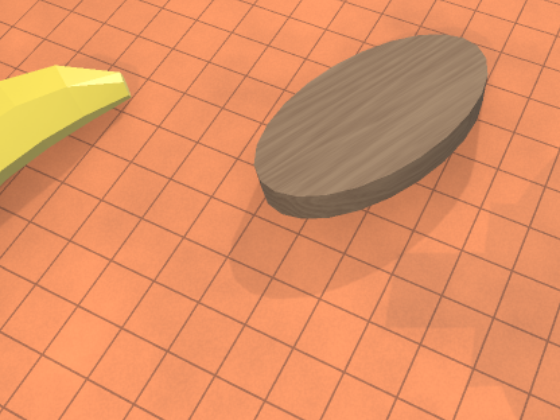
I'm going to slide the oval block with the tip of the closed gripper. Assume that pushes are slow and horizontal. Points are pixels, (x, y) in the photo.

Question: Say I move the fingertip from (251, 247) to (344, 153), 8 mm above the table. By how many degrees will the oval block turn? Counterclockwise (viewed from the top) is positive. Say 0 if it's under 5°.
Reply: 0
